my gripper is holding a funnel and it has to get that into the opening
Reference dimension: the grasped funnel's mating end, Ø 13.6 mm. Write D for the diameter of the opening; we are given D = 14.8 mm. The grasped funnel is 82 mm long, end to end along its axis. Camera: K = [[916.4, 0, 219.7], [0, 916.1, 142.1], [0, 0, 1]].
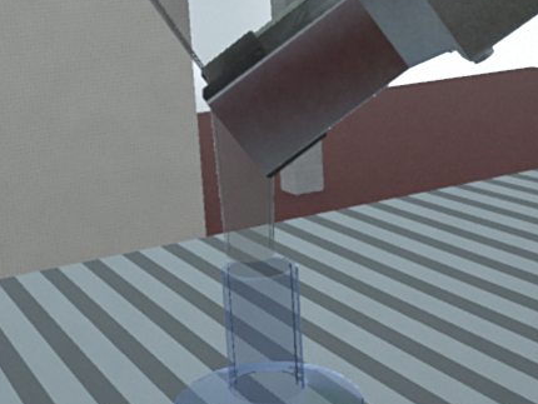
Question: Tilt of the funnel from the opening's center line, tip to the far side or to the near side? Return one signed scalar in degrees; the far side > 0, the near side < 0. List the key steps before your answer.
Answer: If it were straight, the funnel would be seen about 73° from end-on
It's seen about 69° from end-on
Its top leans 73 - 69 = 4° to the near side, so its tip points to the far side
Final answer: 4

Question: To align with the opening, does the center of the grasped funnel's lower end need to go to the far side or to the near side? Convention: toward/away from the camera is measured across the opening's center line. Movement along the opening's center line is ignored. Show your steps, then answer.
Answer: Tip at (250, 253), opening at (259, 267)
Gap along the axis ≈ 4.7 mm
Pushed straight in, it lands at (251, 273)
Its miss has a component of 5.5 px to the near side
Scale that way ≈ 1.41 px/mm
Offset = 5.5 / 1.41 = 3.9 mm
Final answer: far side
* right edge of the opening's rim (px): (291, 265)
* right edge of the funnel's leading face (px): (274, 251)
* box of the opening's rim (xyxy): [227, 257, 291, 277]
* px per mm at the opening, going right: 4.4
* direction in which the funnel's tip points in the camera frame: [0.07, 0.97, 0.25]
